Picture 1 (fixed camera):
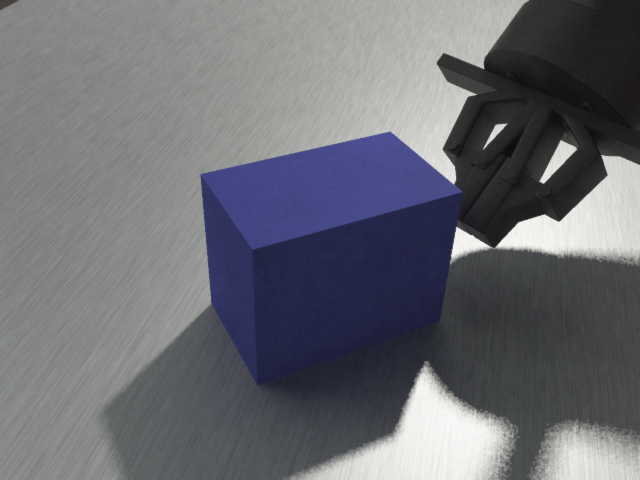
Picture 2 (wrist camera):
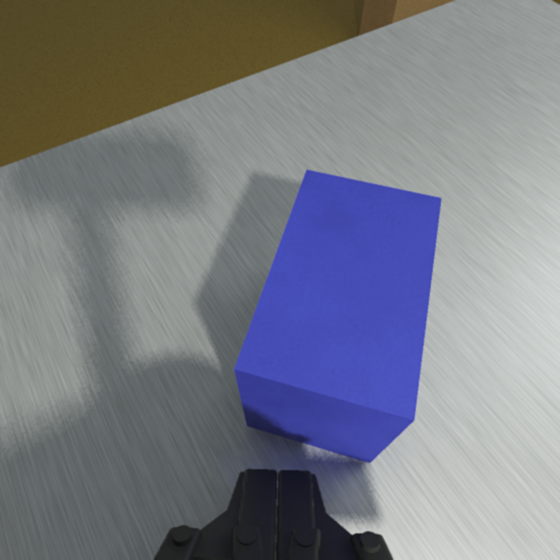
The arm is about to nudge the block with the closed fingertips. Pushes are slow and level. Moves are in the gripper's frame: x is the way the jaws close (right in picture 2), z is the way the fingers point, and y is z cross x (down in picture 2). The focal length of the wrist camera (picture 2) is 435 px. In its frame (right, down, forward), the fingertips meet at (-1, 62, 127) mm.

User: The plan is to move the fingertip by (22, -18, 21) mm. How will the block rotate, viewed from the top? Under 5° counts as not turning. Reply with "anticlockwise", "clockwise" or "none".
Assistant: anticlockwise

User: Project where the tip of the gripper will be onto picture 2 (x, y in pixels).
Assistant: (347, 403)

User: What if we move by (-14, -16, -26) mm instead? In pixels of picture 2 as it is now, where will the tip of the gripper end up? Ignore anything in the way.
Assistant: (213, 521)

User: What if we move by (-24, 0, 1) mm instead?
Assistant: (194, 487)

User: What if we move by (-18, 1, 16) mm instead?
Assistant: (224, 457)

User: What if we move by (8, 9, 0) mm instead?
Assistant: (302, 518)
